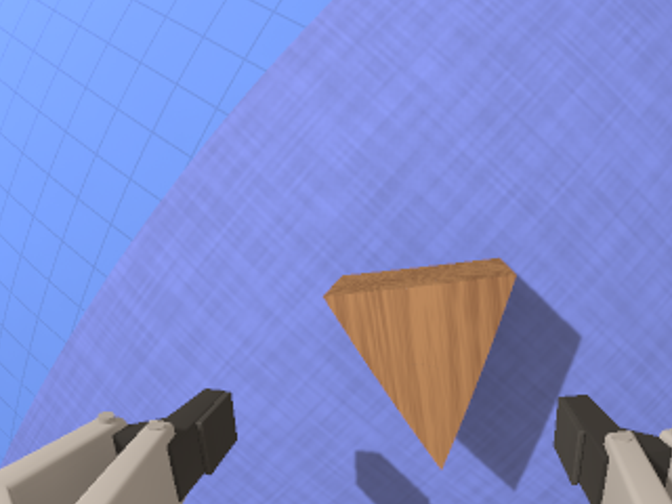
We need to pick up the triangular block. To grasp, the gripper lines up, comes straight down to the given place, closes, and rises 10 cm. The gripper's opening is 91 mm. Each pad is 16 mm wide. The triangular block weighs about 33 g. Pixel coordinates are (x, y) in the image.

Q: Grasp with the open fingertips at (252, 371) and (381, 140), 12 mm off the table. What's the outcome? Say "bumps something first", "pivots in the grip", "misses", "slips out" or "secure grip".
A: misses
